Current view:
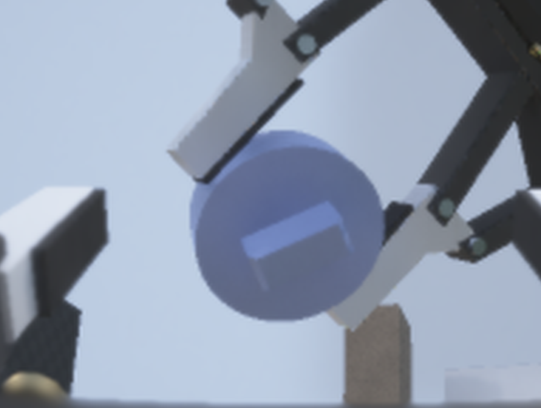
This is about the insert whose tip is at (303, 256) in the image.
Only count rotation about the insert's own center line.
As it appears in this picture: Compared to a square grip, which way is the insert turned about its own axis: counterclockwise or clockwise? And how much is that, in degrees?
20° clockwise
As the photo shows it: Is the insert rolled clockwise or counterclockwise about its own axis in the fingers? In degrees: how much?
20° clockwise
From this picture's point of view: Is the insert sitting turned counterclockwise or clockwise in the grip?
clockwise
